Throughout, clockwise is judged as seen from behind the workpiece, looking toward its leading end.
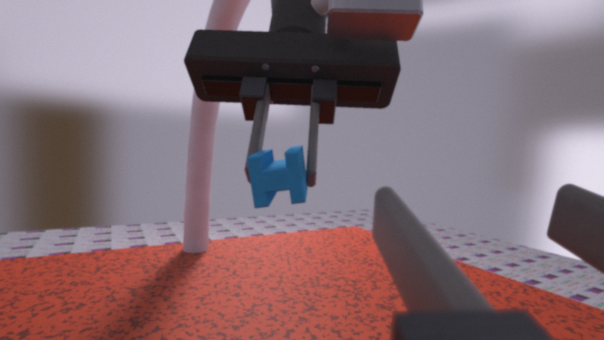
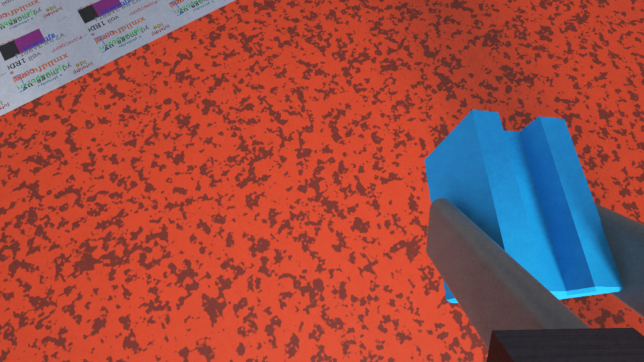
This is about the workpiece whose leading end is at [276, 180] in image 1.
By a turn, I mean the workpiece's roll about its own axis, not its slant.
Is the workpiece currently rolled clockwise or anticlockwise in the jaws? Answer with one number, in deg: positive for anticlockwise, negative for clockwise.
-10
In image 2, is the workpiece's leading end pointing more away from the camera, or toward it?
Away
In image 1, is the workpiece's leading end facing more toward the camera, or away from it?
Toward
